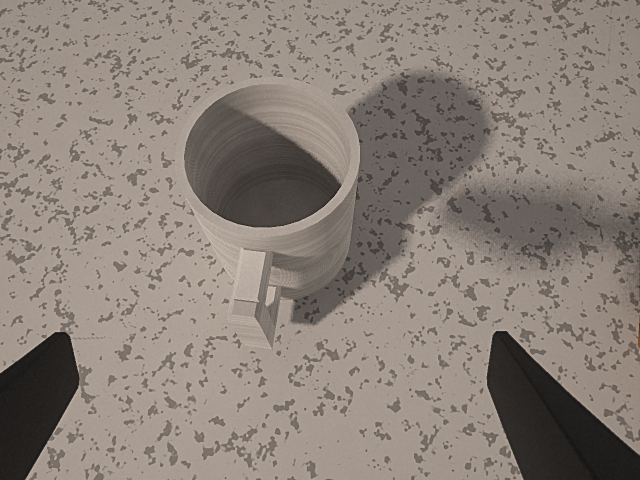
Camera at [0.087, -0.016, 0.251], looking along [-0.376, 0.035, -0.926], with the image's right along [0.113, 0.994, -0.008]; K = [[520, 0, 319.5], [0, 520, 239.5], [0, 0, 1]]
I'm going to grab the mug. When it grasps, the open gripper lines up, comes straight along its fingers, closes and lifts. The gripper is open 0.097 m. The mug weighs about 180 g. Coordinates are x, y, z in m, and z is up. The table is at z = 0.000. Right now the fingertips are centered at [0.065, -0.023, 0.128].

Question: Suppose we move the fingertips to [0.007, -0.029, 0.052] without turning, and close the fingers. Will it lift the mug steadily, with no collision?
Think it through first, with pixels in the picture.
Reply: Open fingertips: [153, 247] and [388, 246]
Their height above the table: 0.052 m
Way in: clear.
The fingers overlap it by 0.034 m from their tips.
Width at the pads: 0.052 m
Once gripped, the pads press on it head-on.
Weight: about 180 g
Center of mass: [275, 218]
The pads can hold that.
Answer: Yes

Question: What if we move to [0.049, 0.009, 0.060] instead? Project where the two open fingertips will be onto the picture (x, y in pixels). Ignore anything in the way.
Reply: [249, 332] and [512, 332]

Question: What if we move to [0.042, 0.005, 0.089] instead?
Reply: [221, 293] and [522, 292]

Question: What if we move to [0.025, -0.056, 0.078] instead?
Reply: [52, 276] and [328, 276]

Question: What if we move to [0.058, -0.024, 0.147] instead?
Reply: [34, 308] and [504, 306]

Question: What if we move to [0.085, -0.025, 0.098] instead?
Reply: [114, 449] and [470, 449]

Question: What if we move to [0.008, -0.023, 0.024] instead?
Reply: [183, 269] and [393, 269]
